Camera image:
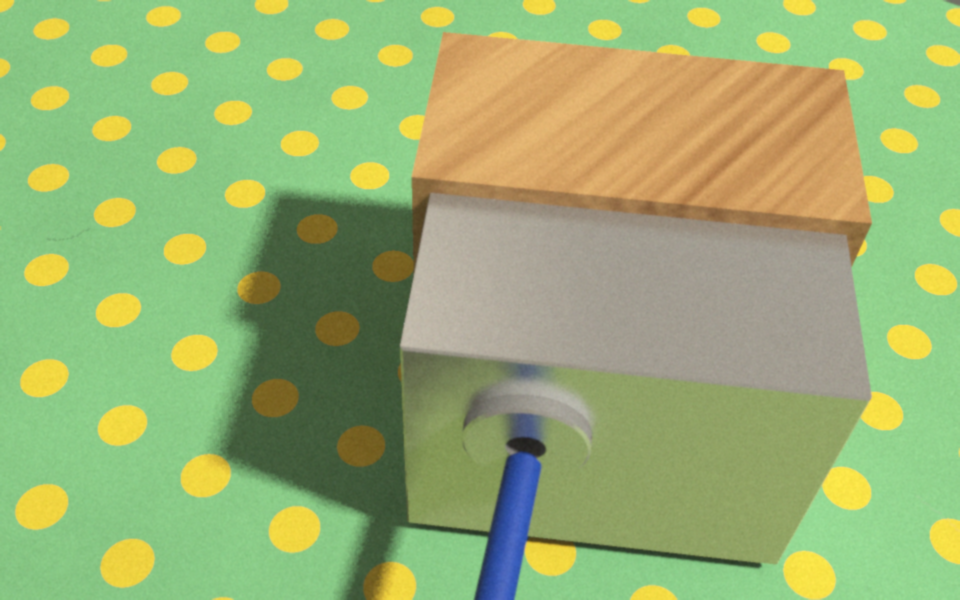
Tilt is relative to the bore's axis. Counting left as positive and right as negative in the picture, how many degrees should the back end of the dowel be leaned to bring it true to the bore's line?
-5.9°

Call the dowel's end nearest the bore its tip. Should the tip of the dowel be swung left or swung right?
It should be swung left.

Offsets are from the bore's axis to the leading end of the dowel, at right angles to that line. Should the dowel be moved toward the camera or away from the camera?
toward the camera
